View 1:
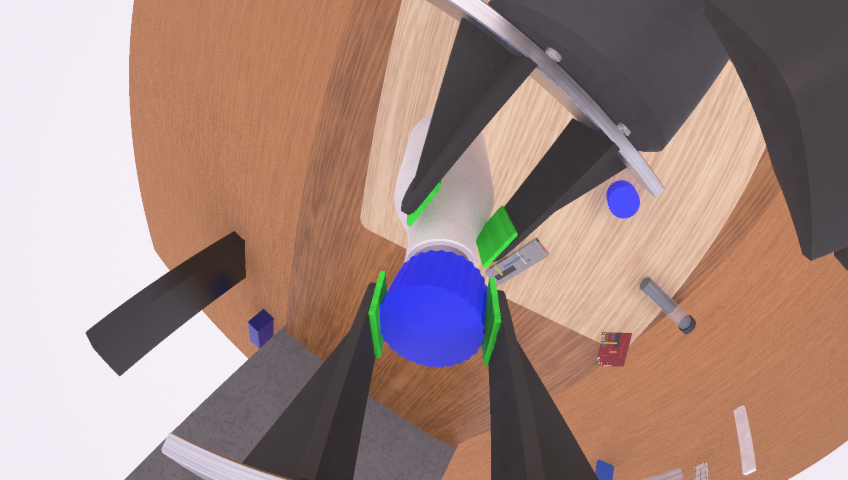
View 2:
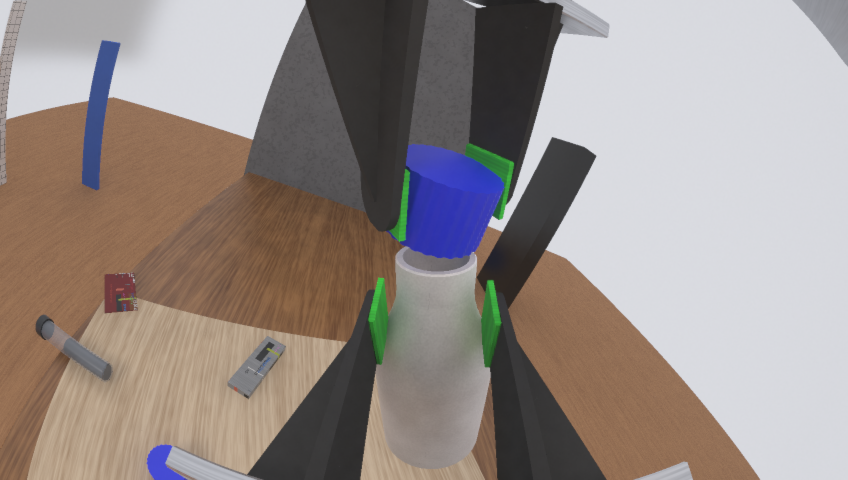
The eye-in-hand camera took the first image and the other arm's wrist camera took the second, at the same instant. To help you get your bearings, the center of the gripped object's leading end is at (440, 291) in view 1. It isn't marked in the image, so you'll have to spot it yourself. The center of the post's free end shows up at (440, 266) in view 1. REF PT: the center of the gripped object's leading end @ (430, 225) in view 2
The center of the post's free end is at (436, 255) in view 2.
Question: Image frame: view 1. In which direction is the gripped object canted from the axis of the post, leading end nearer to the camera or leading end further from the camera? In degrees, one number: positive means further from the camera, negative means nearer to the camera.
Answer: +17

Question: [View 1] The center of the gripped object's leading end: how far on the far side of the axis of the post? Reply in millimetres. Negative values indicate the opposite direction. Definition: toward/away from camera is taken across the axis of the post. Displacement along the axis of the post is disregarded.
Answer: +3

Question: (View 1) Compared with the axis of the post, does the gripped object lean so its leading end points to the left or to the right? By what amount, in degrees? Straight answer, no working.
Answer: 8° right
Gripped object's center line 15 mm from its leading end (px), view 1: (432, 318)
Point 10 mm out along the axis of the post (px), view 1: (439, 288)
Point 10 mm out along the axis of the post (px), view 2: (436, 226)
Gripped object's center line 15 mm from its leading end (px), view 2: (445, 183)
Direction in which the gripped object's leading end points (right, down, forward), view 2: [-0.27, 0.80, 0.53]
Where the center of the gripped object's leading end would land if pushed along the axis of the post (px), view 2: (430, 253)
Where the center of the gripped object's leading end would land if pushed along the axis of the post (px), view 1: (441, 271)
